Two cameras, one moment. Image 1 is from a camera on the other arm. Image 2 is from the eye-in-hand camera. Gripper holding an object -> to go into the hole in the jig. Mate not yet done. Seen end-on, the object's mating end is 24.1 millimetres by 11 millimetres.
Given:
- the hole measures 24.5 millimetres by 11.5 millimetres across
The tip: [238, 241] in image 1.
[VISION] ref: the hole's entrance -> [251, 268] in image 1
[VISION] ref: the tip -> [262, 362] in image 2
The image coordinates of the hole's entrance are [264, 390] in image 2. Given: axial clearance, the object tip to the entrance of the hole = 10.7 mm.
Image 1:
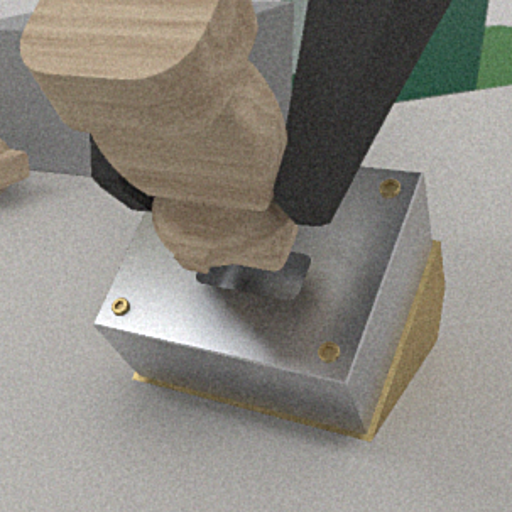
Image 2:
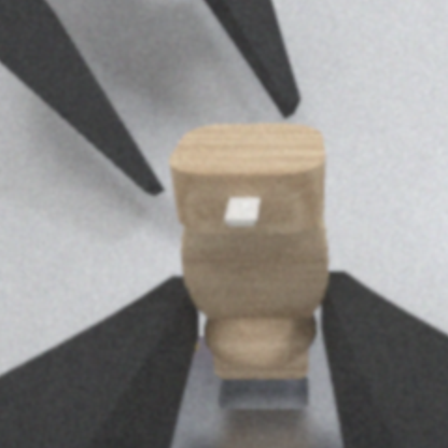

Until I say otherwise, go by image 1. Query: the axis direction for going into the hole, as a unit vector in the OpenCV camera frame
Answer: [0.34, 0.38, 0.86]
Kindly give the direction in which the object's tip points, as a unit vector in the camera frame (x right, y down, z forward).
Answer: [0.34, 0.38, 0.86]
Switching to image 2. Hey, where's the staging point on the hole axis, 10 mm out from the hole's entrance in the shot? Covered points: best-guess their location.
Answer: [262, 364]
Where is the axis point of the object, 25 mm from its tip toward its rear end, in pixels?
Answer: [258, 287]
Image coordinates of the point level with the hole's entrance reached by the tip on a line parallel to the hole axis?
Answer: [264, 390]
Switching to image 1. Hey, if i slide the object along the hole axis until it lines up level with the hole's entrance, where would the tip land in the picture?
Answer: [251, 268]
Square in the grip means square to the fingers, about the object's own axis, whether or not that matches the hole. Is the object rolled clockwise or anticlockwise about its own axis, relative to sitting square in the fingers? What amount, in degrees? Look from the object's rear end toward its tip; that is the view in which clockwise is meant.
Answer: 3 deg clockwise
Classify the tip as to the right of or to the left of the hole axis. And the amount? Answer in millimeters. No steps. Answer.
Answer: 0.0 mm
